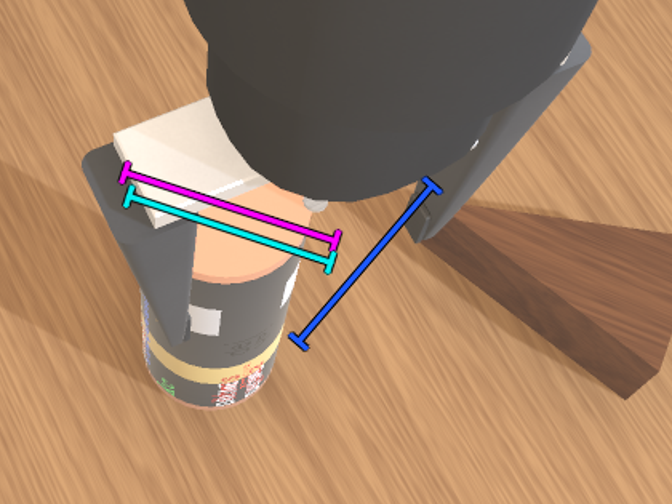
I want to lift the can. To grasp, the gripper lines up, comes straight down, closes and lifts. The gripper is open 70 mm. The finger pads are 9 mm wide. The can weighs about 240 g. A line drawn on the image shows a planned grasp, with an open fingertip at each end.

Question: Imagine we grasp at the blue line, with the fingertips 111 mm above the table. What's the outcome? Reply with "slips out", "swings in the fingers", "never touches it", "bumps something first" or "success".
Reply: never touches it
